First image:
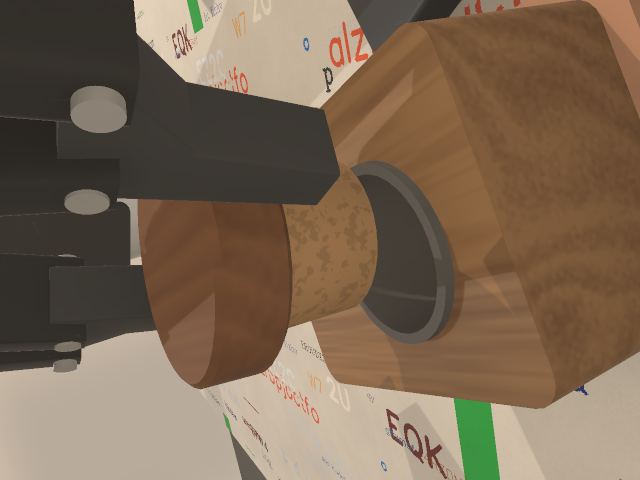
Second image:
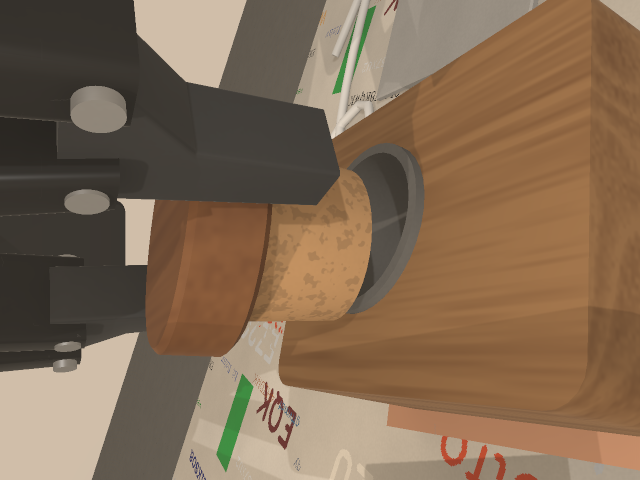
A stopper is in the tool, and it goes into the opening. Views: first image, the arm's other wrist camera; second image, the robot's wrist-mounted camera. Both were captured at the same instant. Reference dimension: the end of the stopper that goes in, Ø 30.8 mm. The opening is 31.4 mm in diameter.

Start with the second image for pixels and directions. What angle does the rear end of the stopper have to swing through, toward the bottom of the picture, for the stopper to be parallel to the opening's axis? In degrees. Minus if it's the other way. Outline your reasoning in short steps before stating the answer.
Leading end at (334, 244)
30 mm back along its center line: (173, 223)
If it were straight, that would be at (181, 195)
The difference has a component of 30.3 px toward the bottom of the picture
At about 6.0 px/mm, that's 30.3 / 6.0 = 5.0 mm
Its rear end leans asin(5.0 / 30) = 10° that way, so its leading end points toward the top of the picture
Final answer: -10

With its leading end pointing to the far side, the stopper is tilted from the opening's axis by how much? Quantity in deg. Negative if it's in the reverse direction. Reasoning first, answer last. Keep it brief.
If it were straight, the stopper would be seen about 62° from end-on
It's seen about 65° from end-on
Its rear end leans 65 - 62 = 3° to the far side, so its leading end points to the near side
Final answer: -3

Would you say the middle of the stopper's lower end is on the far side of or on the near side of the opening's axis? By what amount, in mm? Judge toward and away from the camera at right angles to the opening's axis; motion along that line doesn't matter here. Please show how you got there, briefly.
The second image: leading end at (334, 244), opening at (358, 225)
The first image: leading end at (332, 235), opening at (381, 255)
Let g be the gap along the axis, d the offset away from the second image's camera, and s the offset downward in the second image
s ≈ 5.0 mm
In the second image it looks 3.2 mm out along the axis: 0.87 g + 0.5 d - 0.01 s = 3.2
In the first image it looks 7.5 mm out along the axis: 0.86 g - 0.48 d - 0.19 s = 7.5
Solving: g = 6.8 mm, d = -5.4 mm
Final answer: 5.4 mm to the near side

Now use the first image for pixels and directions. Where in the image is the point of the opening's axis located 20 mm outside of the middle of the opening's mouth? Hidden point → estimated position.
(288, 288)

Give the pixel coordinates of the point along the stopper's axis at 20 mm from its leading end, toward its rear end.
(234, 248)

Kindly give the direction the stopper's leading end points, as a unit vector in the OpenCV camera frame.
[0.86, -0.12, 0.50]

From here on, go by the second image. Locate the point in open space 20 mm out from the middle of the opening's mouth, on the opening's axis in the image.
(271, 195)

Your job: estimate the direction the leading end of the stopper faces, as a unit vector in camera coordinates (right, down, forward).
[0.91, 0.12, 0.40]

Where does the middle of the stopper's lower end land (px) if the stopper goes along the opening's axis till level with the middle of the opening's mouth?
(364, 254)

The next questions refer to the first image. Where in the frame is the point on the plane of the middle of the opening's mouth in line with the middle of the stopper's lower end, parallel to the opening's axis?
(362, 225)

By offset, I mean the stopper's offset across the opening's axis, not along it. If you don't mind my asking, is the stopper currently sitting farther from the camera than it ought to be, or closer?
farther

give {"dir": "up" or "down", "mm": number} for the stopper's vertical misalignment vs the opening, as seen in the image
{"dir": "up", "mm": 6.6}

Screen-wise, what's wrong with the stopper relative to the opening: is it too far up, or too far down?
It's too far up on the screen.
